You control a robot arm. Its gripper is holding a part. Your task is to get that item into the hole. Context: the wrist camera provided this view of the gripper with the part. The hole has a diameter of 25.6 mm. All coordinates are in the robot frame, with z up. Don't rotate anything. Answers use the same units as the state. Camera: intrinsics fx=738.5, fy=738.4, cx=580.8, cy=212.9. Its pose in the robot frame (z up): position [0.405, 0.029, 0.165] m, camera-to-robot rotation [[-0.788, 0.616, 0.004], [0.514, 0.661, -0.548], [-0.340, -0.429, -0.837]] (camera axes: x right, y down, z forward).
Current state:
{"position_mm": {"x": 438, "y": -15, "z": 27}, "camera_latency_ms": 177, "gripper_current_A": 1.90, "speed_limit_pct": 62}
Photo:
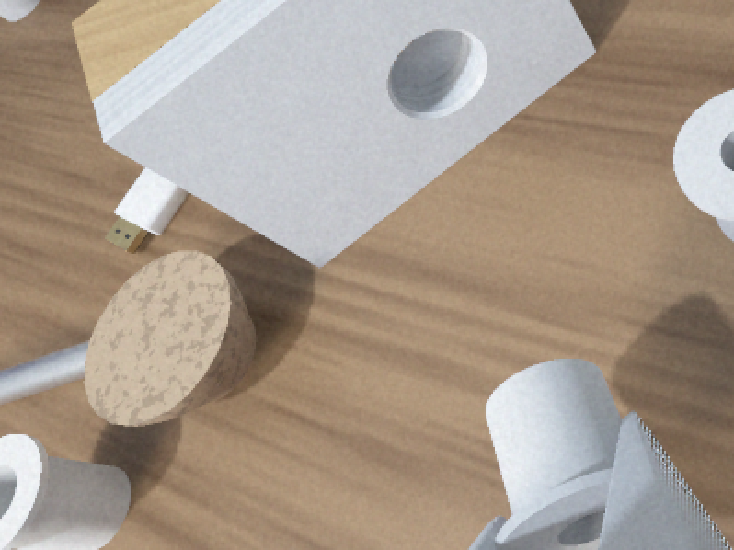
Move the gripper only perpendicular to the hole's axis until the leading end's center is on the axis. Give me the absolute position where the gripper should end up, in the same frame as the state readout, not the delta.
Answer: {"x": 418, "y": -15, "z": 26}
